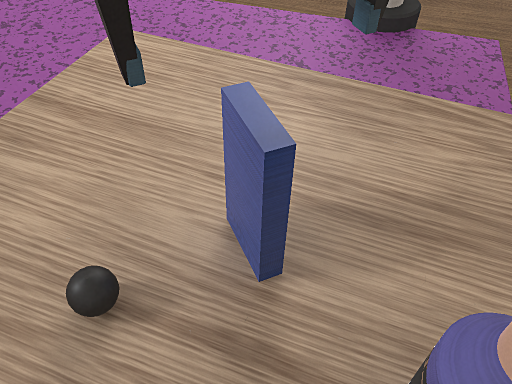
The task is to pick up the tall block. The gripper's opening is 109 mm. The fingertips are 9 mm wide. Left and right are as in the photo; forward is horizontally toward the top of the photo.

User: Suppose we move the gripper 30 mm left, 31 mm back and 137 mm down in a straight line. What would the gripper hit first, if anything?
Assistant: The tall block
